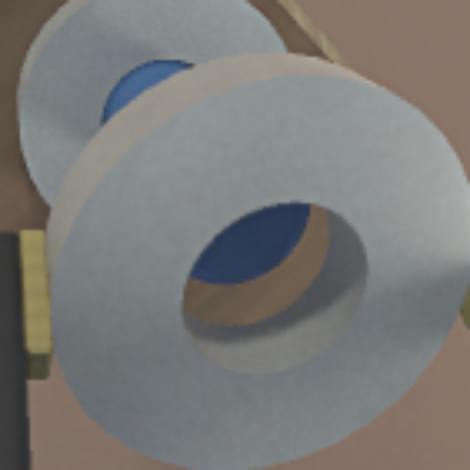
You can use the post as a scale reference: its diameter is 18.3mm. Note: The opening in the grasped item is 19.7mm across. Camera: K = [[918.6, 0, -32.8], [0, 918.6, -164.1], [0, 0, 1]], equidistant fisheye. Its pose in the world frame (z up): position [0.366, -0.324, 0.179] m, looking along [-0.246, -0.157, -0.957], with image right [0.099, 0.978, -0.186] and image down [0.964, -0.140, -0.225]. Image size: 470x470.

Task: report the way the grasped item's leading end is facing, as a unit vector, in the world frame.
[-0.22, -0.16, -0.96]
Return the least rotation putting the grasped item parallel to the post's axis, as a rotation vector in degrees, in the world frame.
[0, 0, 0]
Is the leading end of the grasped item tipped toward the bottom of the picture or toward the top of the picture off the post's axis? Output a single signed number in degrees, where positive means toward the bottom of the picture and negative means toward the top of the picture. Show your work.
Leading end at x=246, y=249
10 mm back along its center line: x=274, y=287
If it were straight, that would be at x=274, y=287
The difference has a component of 0.0 px toward the top of the picture
At about 8.68 px/mm, that's 0.0 / 8.68 = 0.0 mm
Its back end leans asin(0.0 / 10) = 0° that way
=> 0
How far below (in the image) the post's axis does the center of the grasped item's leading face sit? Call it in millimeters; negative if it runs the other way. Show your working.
Leading end at x=246, y=249, post at x=241, y=221
Gap along the axis ≈ 3.2 mm
Pushed straight on, it lands at x=238, y=238
Its miss has a component of 17.0 px toward the bottom of the picture
Scale that way ≈ 7.96 px/mm
Offset = 17.0 / 7.96 = 2.1 mm
=> 2.1
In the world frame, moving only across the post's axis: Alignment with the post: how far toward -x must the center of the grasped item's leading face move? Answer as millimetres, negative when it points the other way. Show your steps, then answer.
Move to the right ≈ 0.2 mm, along [0.10, 0.98, -0.19]
Move toward the bottom of the picture ≈ -2.1 mm, along [0.97, -0.14, -0.20]
x: 0.2 × 0.1 + -2.1 × 0.97 = -2.0 mm
=> 2.0
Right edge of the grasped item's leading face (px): x=427, y=227
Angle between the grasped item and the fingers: 28 degrees
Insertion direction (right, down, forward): [0.00, 0.03, 1.00]
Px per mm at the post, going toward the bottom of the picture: 8.0
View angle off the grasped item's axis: 30 degrees
